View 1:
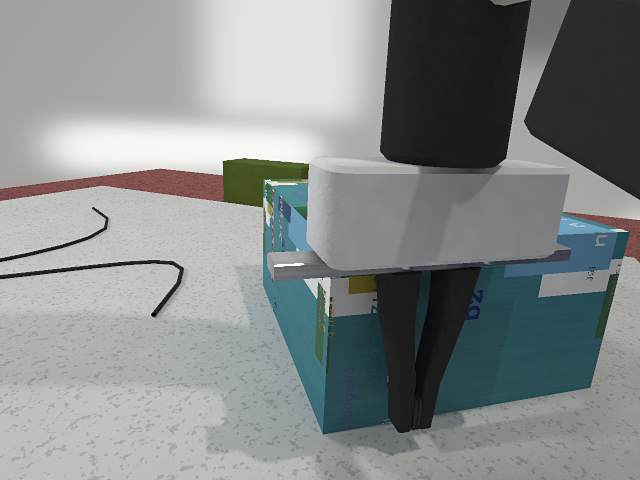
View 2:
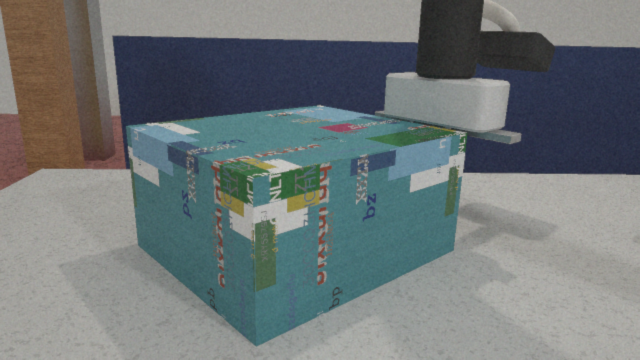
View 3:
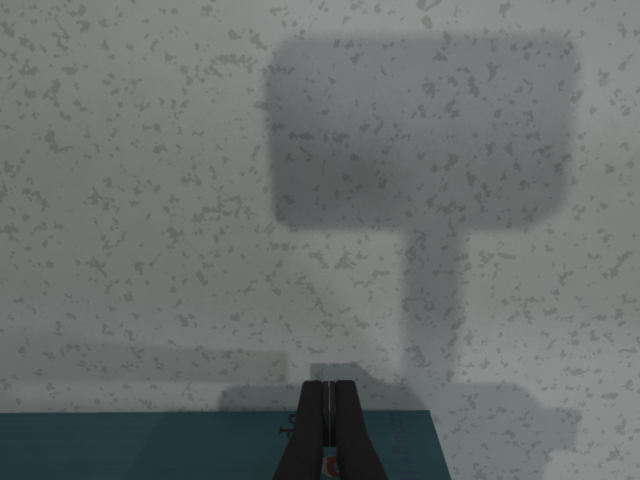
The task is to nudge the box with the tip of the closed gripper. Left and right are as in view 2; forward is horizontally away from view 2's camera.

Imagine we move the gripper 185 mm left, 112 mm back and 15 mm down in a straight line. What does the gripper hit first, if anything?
The box
